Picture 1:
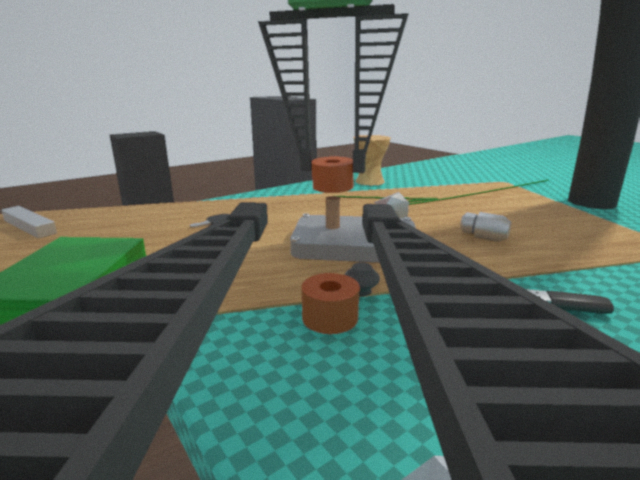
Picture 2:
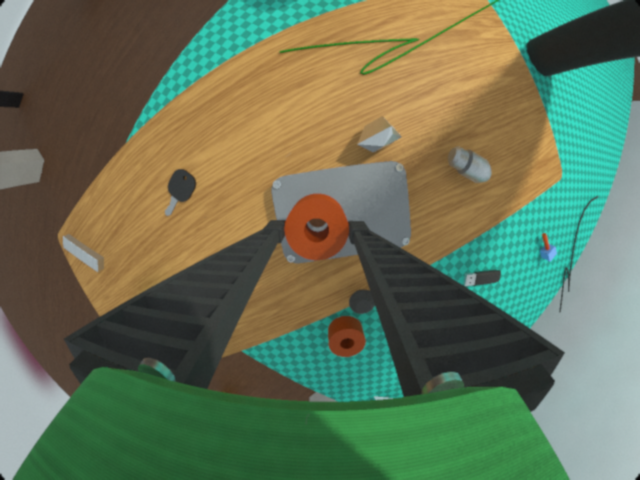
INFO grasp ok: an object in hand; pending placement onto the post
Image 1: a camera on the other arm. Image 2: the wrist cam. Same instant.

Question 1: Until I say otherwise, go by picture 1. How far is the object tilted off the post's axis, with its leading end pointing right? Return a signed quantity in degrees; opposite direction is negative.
1
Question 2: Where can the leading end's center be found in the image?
[333, 187]
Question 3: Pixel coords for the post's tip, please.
[332, 197]
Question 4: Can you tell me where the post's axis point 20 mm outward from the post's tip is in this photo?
[333, 174]
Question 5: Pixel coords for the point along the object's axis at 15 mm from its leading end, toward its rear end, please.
[332, 169]
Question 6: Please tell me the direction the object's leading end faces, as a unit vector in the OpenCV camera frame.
[0.03, 0.92, 0.40]
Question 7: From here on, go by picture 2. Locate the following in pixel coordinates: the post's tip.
[317, 218]
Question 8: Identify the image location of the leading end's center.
[317, 220]
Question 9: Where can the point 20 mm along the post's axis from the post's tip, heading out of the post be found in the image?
[317, 224]
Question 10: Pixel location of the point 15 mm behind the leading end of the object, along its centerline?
[316, 227]
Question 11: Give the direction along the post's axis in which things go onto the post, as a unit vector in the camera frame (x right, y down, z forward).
[0.00, -0.27, 0.96]
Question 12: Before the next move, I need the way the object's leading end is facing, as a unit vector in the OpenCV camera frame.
[0.01, -0.30, 0.95]
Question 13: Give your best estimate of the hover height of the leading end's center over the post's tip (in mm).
9
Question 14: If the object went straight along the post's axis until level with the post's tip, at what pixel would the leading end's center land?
[317, 218]
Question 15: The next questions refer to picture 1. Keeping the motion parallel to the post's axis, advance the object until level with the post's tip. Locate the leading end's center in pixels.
[332, 197]
